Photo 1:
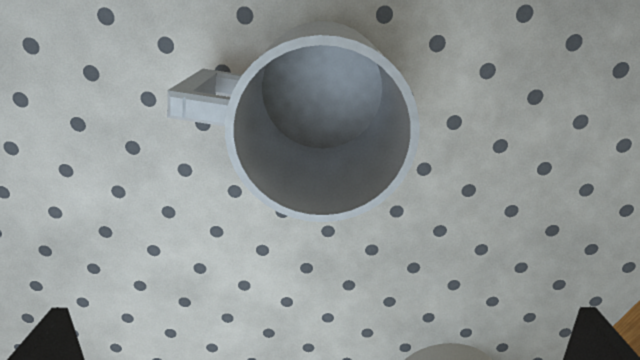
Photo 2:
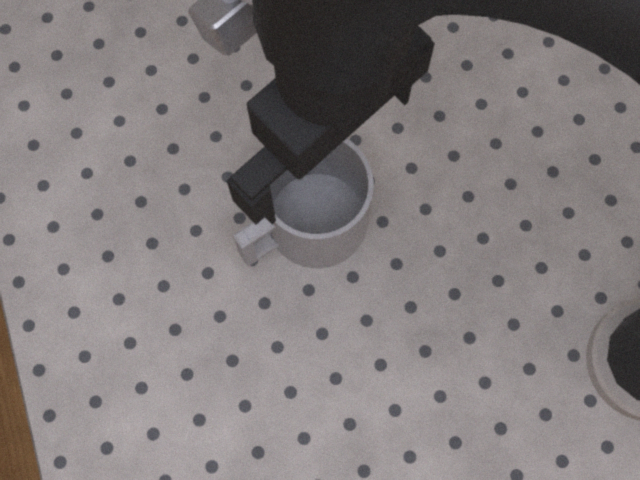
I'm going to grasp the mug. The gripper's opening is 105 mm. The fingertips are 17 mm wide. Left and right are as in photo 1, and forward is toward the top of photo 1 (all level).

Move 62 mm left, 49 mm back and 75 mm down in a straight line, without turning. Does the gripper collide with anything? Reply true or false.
false
